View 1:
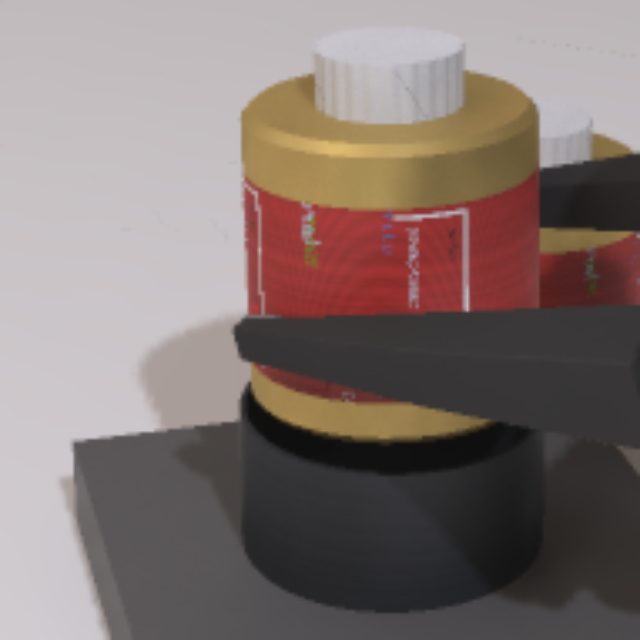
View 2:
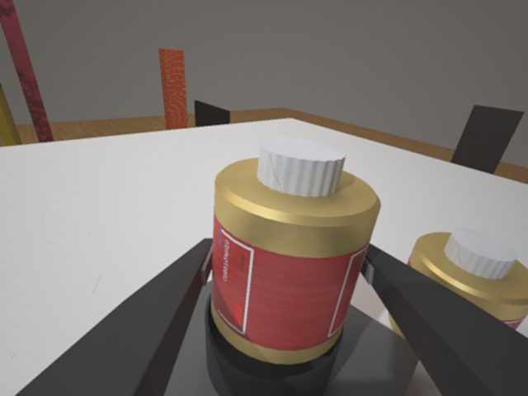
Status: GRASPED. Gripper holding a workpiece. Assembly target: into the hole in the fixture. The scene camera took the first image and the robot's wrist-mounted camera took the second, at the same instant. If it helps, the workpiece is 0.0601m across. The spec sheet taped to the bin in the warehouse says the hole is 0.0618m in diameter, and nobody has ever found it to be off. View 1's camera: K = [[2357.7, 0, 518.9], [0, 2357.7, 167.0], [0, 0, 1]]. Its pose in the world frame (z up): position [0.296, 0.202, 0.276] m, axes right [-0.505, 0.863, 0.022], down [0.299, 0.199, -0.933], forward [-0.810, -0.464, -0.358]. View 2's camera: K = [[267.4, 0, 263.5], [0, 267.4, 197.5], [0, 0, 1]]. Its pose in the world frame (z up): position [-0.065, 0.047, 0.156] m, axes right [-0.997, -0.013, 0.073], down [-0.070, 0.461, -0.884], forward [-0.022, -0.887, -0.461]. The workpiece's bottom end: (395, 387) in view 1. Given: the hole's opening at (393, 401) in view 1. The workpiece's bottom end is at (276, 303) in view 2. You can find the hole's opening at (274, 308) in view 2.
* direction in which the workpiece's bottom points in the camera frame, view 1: [0.00, 0.95, 0.31]
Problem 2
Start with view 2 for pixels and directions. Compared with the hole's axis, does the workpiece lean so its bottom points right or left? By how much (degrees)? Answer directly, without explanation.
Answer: left, 1°
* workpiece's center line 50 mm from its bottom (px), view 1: (391, 160)
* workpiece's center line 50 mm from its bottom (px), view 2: (292, 208)
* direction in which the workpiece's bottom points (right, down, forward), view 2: [-0.10, 0.90, 0.42]
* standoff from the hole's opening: 3 mm
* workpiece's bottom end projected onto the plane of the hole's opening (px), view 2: (275, 308)
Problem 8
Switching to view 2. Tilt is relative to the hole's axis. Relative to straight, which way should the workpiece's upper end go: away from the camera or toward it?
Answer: Its upper end should go toward the camera.
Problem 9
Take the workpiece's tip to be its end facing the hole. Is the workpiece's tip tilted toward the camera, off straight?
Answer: Yes.
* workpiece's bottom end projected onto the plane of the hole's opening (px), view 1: (395, 400)
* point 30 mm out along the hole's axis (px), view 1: (394, 270)
